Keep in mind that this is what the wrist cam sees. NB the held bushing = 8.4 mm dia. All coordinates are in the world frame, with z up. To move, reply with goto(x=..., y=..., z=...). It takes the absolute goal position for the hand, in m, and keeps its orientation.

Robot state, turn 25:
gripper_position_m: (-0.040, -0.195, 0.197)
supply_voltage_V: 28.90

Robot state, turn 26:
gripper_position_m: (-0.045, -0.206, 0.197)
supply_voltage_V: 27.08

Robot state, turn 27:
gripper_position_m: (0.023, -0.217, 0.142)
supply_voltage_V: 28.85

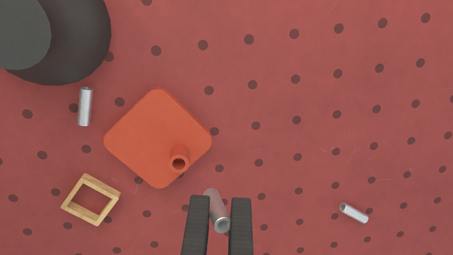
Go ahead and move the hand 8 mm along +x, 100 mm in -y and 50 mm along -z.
goto(x=0.031, y=-0.317, z=0.092)
